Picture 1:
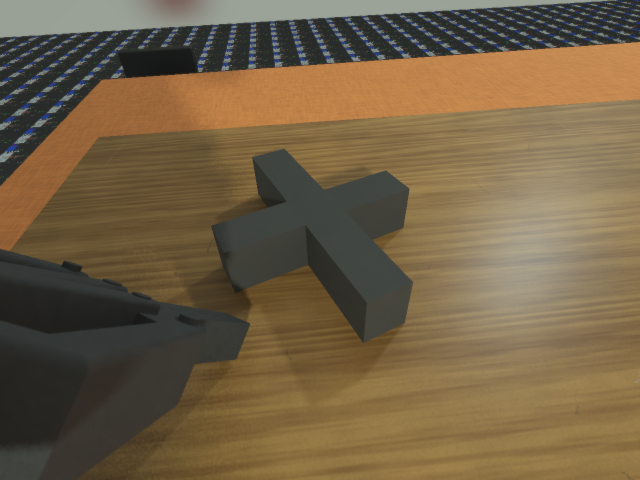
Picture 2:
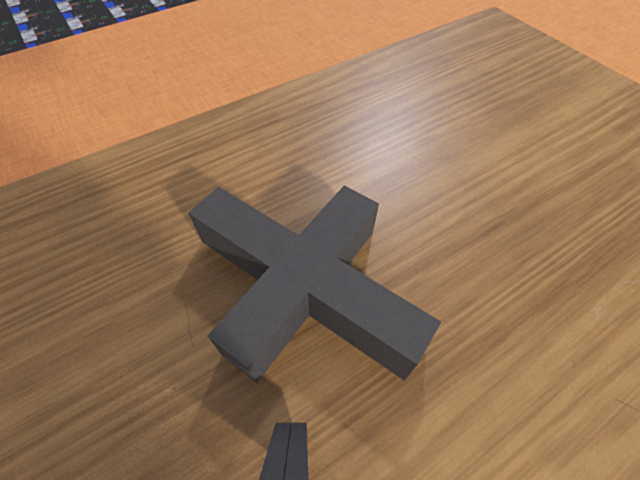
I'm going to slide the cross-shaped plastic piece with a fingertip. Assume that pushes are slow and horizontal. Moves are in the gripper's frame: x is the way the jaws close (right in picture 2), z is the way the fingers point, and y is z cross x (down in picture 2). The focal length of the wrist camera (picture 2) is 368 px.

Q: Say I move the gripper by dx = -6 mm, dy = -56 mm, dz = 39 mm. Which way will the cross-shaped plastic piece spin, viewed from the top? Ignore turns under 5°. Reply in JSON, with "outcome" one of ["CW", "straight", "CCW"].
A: {"outcome": "CW"}
